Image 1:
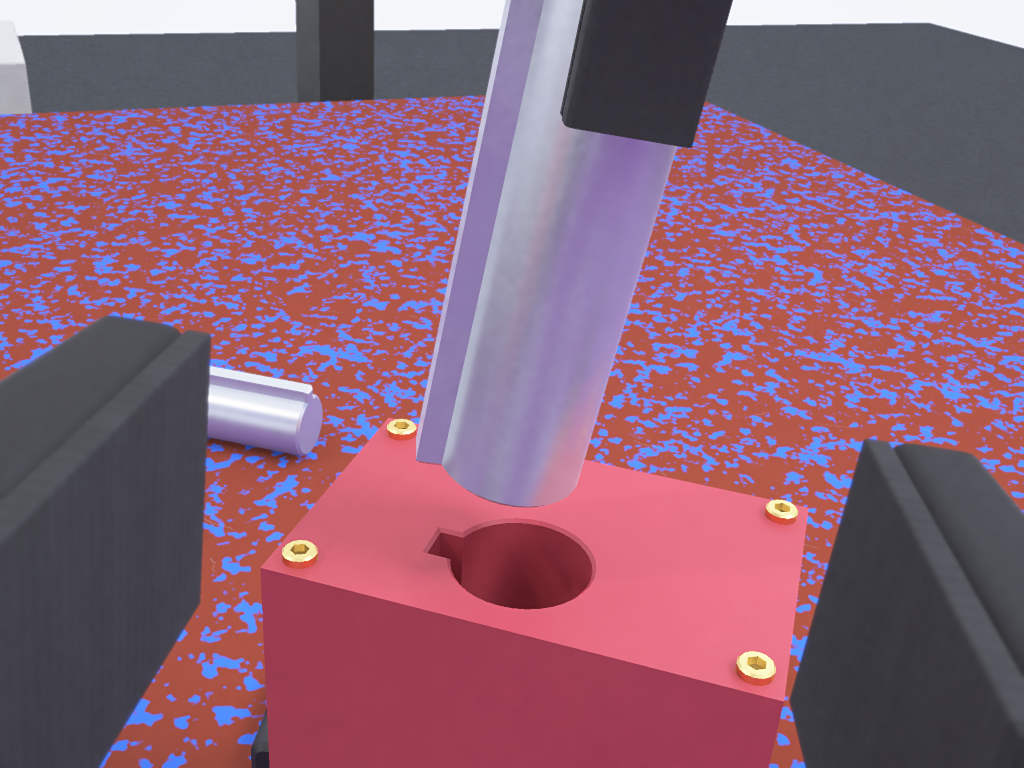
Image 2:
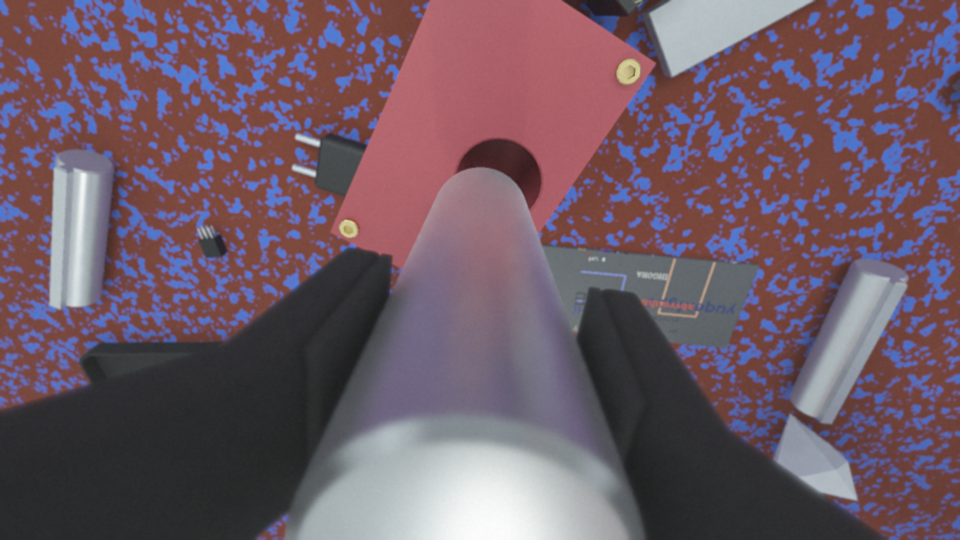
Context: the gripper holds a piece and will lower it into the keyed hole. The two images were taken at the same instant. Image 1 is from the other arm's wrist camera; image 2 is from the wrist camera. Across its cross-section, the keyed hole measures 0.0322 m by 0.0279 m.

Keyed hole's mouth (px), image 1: (521, 561)
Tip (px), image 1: (507, 467)
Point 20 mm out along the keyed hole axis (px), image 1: (529, 474)
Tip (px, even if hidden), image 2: (480, 213)
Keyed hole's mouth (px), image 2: (498, 183)
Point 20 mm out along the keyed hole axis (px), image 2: (494, 205)
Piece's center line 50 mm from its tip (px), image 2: (477, 277)
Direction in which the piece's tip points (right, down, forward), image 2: [0.01, -0.36, 0.93]
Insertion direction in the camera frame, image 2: [0.08, -0.48, 0.88]
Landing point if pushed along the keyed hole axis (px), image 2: (484, 192)
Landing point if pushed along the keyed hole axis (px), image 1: (501, 549)
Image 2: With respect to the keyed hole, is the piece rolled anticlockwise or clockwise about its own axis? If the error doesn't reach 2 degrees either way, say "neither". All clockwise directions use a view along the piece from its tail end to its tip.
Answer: Anticlockwise
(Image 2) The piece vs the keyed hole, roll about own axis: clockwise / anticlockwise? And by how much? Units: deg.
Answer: Anticlockwise, 22 degrees
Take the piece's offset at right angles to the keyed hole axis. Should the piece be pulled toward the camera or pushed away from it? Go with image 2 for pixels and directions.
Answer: pulled
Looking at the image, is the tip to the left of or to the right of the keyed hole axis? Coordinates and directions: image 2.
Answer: Left
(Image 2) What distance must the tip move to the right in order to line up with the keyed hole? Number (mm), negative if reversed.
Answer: +3.7
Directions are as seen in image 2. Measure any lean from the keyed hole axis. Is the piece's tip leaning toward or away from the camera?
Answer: It's leaning away from the camera.
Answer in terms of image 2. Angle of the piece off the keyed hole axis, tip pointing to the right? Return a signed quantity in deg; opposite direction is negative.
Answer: -3
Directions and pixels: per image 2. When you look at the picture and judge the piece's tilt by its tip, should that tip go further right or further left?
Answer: The tip should go further right.
